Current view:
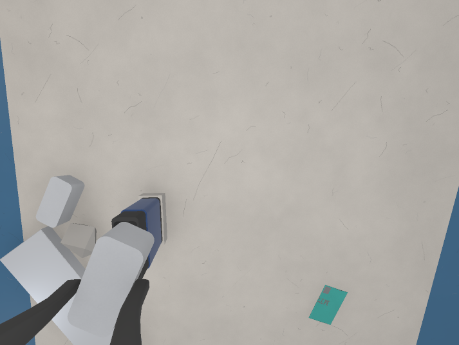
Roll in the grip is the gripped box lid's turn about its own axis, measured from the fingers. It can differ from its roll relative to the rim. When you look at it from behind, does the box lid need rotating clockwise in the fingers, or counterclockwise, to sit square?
counterclockwise

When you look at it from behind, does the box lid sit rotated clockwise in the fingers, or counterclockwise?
clockwise

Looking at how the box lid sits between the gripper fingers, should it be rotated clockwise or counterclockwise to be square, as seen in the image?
Counterclockwise

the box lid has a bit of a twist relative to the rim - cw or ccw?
cw

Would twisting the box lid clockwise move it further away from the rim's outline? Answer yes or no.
Yes

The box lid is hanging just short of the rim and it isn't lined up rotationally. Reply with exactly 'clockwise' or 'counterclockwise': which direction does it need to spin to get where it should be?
counterclockwise

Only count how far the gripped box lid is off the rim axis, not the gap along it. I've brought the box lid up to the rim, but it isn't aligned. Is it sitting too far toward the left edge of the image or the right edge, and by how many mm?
The right edge, 4 mm

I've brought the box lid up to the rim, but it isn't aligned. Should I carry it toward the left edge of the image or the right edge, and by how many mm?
The left edge, 4 mm

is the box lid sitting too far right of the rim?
yes
